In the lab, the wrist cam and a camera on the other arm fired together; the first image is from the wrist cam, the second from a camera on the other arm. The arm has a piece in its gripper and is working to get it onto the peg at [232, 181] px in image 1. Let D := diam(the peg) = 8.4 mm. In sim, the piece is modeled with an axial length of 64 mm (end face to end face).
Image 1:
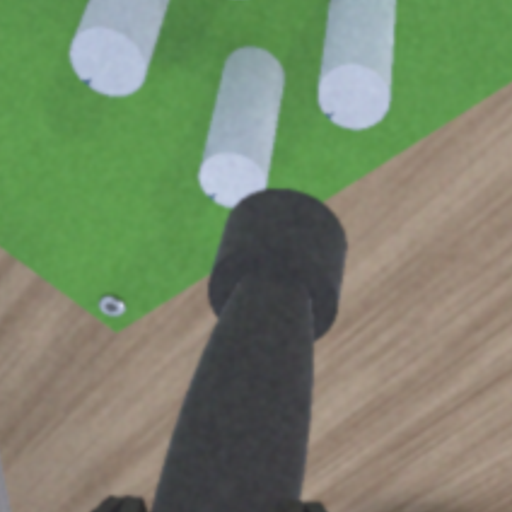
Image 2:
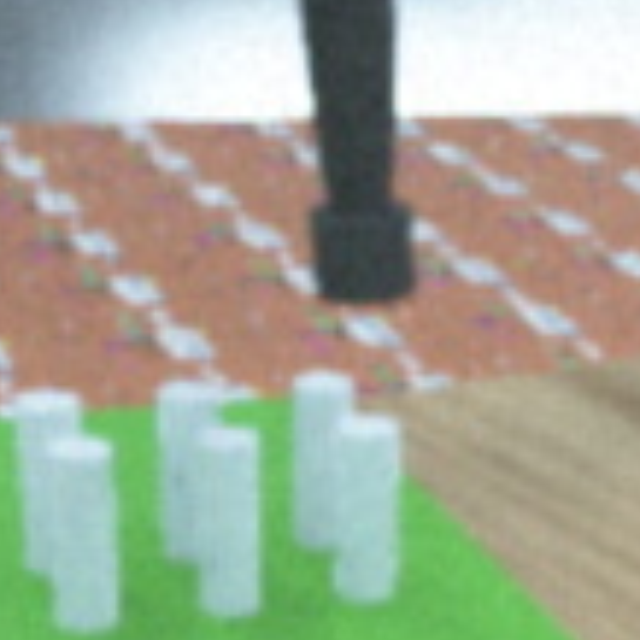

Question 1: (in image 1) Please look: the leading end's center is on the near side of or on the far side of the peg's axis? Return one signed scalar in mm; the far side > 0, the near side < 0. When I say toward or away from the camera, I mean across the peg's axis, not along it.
-6
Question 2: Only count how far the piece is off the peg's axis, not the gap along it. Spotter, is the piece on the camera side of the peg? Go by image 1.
Yes
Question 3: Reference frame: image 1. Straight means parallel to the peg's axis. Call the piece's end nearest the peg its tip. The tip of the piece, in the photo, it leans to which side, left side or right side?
right
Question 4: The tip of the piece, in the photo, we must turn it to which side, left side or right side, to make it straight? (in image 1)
left
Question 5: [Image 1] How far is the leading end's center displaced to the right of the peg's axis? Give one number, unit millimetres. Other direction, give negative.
7
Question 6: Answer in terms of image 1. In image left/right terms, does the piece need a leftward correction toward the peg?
Yes
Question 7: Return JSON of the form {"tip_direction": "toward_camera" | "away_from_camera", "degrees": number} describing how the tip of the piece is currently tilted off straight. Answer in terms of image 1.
{"tip_direction": "away_from_camera", "degrees": 4}
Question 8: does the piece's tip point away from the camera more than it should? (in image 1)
yes
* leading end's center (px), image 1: [286, 240]
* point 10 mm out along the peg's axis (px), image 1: [222, 232]
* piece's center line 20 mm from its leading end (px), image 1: [260, 356]
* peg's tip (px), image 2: [368, 426]
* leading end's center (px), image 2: [365, 292]
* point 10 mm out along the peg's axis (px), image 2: [370, 354]
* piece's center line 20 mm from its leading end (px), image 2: [355, 139]
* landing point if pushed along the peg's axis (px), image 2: [363, 404]
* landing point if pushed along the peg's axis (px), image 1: [298, 157]
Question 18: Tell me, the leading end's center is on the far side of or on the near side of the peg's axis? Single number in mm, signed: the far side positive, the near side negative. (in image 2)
9
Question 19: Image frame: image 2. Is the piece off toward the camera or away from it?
away
